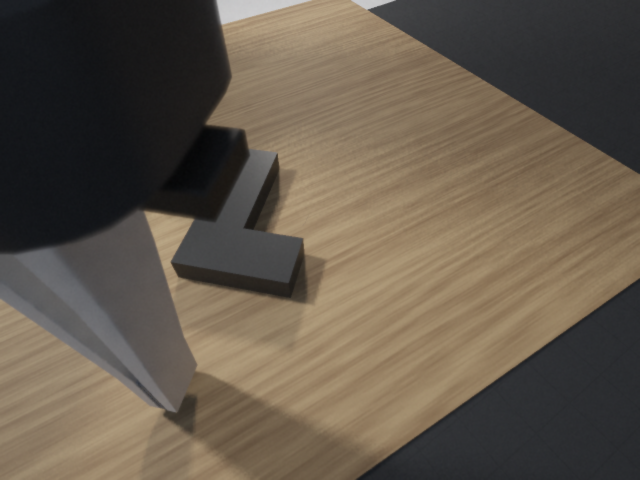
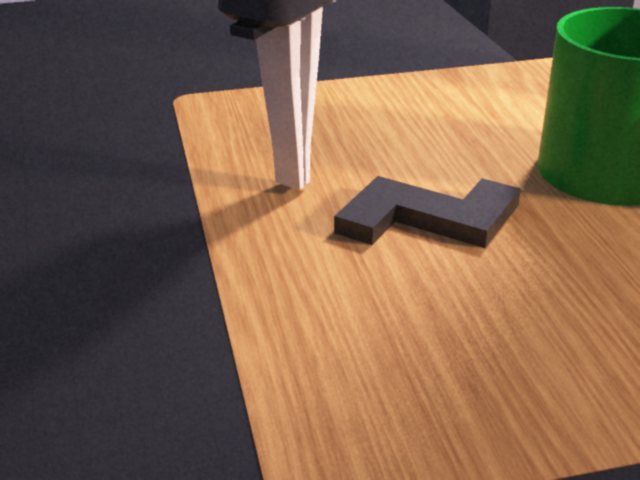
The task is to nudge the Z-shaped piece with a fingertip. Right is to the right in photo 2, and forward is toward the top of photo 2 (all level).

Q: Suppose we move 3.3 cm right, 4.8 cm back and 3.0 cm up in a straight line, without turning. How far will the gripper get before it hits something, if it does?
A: All the way
